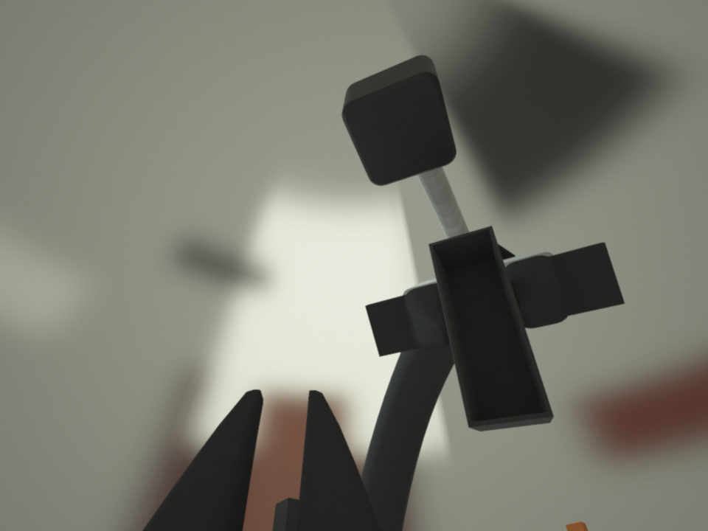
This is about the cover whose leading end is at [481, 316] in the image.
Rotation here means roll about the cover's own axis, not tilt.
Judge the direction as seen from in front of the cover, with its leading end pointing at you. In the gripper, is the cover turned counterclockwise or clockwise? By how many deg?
1° clockwise
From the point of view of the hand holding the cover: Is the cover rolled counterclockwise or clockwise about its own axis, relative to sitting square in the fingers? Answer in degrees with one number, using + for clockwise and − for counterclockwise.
-1
